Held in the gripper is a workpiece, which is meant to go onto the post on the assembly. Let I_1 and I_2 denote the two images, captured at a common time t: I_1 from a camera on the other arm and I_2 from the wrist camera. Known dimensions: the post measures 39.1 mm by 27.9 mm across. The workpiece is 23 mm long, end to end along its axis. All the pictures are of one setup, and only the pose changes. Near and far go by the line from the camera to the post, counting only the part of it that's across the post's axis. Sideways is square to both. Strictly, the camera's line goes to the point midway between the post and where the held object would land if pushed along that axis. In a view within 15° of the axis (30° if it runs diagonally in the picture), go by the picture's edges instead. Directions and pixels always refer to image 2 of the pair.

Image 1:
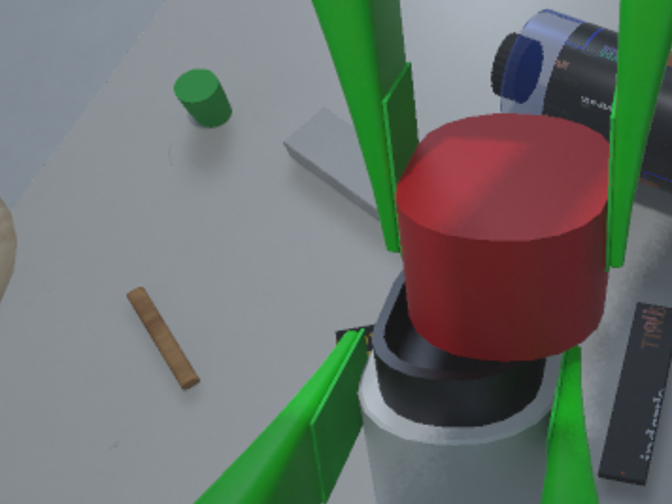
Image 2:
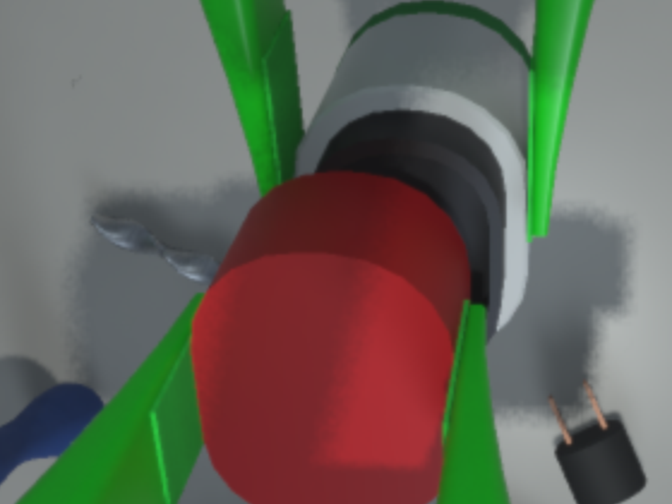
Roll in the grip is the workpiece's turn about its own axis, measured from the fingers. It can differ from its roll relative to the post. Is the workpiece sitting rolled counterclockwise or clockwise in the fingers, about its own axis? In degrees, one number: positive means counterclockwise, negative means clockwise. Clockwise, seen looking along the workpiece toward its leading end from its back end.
-0.3
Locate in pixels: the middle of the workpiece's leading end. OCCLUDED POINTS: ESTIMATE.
(356,308)

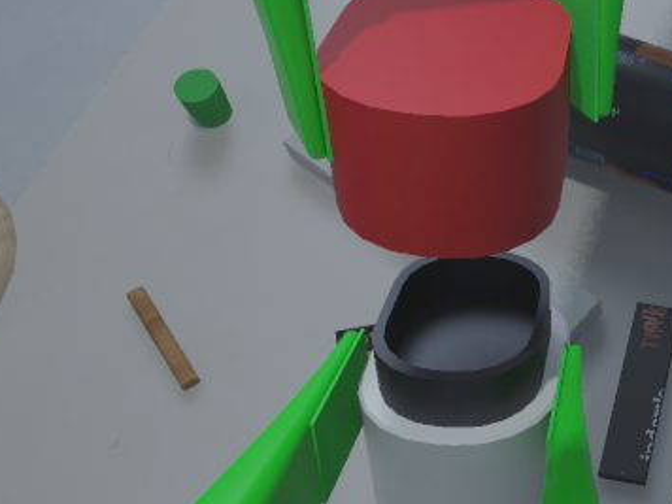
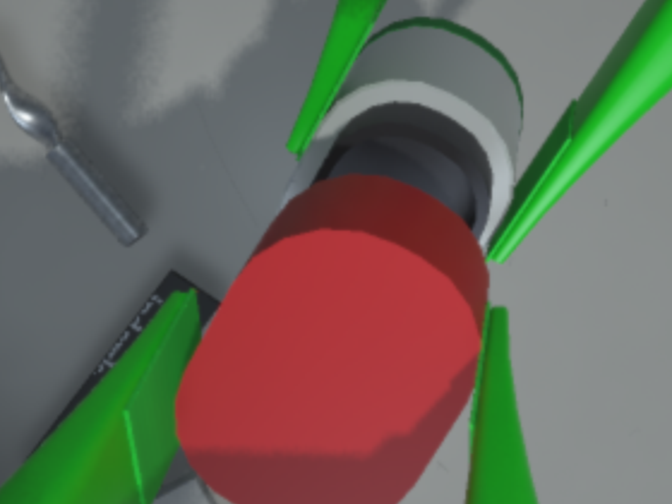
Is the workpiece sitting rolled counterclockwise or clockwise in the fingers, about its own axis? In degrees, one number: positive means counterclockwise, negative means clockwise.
-28.5
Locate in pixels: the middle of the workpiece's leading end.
(354,316)
